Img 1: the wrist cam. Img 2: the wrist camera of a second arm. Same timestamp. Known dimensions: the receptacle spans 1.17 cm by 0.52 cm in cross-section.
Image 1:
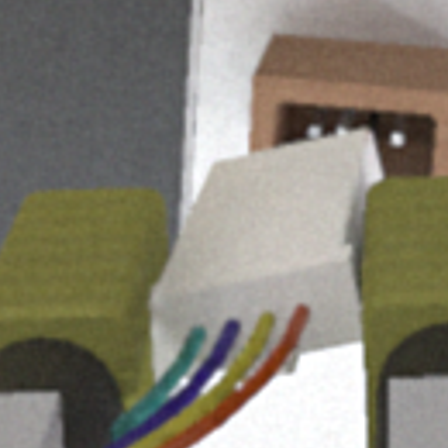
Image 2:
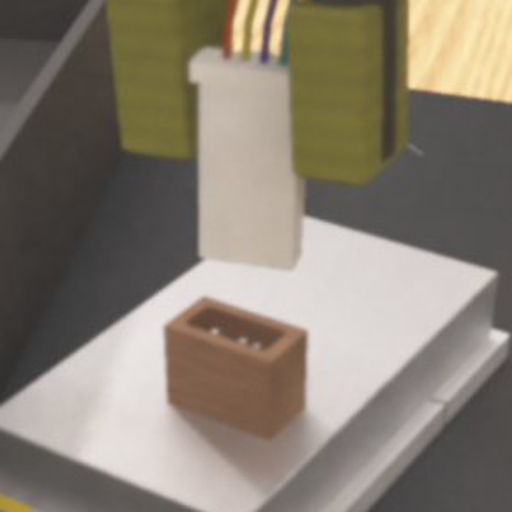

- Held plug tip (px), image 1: (298, 174)
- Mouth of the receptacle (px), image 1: (353, 142)
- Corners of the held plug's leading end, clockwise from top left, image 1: (209, 160), (370, 126), (386, 189), (226, 222)
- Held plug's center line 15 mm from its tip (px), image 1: (267, 268)
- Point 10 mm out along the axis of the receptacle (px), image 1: (340, 190)
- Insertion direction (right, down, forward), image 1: [0.05, -0.15, 0.99]
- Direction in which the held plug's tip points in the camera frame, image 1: [0.05, -0.19, 0.98]
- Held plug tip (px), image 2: (250, 257)
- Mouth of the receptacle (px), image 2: (235, 327)
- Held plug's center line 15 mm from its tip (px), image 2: (253, 129)
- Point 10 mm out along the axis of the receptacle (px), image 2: (235, 252)
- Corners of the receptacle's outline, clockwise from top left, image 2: (183, 323), (207, 305), (288, 332), (265, 351)
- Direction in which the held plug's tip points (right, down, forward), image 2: [-0.04, 0.80, 0.60]
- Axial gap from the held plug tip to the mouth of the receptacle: 10.7 mm
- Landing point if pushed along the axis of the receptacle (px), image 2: (250, 338)
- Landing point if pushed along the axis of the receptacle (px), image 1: (315, 124)
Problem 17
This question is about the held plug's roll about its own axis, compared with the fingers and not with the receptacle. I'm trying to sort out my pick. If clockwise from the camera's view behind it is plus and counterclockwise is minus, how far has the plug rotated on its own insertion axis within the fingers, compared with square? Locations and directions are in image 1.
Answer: -12°
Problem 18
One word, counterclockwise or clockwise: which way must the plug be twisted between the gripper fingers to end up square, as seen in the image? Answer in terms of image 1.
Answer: clockwise
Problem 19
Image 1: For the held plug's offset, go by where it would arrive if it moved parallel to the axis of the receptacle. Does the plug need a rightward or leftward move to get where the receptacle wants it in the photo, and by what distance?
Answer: Rightward, 3.0 mm
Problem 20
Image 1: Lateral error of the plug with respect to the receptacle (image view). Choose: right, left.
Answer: Left
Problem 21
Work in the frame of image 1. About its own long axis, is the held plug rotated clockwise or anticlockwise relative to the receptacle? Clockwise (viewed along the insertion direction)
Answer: Anticlockwise
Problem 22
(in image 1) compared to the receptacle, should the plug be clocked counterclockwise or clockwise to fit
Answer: clockwise
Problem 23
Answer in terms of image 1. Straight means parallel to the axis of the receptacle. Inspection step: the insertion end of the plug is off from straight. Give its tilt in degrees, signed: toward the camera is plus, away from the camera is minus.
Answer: 2°
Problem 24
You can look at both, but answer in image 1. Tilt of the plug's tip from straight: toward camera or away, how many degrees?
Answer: Toward, 2°
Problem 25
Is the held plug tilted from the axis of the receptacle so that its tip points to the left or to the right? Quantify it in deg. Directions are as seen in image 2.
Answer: Left, 1°
